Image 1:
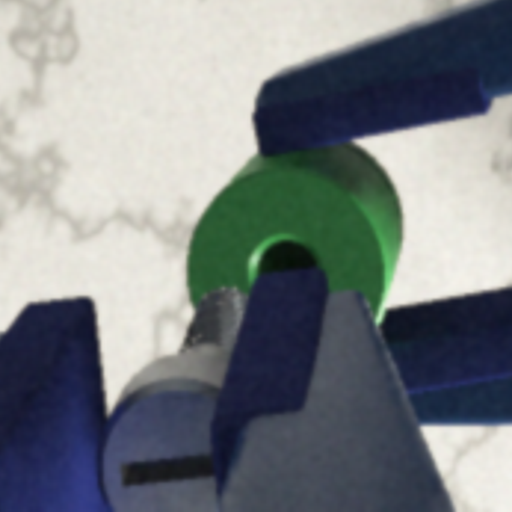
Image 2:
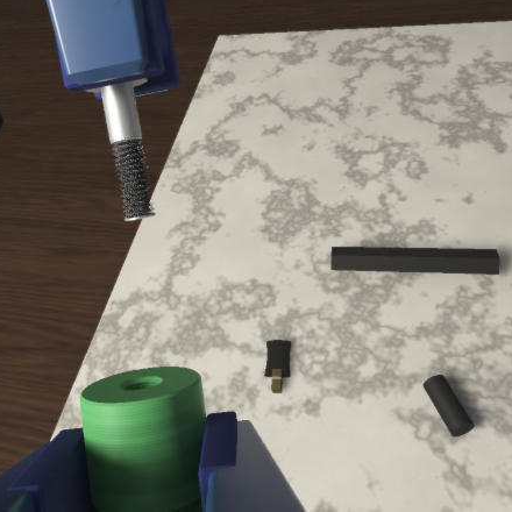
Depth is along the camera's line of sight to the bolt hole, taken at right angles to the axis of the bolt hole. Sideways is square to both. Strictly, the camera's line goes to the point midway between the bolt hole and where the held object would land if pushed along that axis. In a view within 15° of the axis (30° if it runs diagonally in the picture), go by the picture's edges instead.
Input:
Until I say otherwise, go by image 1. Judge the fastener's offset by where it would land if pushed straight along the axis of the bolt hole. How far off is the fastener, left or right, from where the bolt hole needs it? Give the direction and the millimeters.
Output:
2 mm left
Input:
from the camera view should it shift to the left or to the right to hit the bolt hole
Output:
to the right
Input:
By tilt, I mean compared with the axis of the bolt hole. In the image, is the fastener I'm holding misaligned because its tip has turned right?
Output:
No
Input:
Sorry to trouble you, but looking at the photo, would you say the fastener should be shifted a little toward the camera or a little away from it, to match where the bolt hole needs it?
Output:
away
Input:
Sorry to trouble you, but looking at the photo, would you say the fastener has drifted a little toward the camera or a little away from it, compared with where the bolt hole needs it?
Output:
toward
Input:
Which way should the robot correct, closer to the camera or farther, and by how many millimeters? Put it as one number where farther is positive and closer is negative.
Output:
+3 mm
